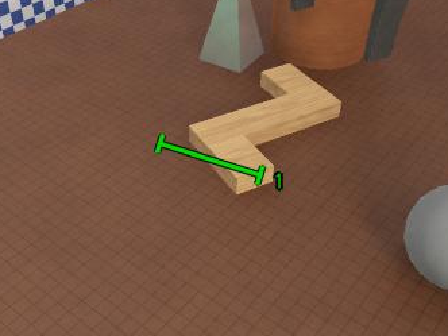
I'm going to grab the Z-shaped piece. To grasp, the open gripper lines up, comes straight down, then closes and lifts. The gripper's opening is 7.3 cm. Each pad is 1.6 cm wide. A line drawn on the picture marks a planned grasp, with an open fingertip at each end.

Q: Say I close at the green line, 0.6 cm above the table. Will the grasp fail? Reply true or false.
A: true
